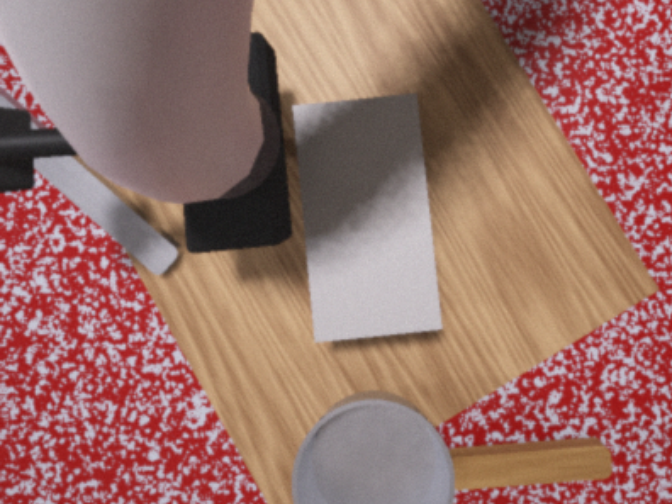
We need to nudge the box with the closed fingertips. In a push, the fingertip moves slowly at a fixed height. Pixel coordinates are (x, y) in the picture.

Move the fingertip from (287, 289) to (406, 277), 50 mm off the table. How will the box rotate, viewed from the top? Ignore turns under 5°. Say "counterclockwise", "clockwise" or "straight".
counterclockwise
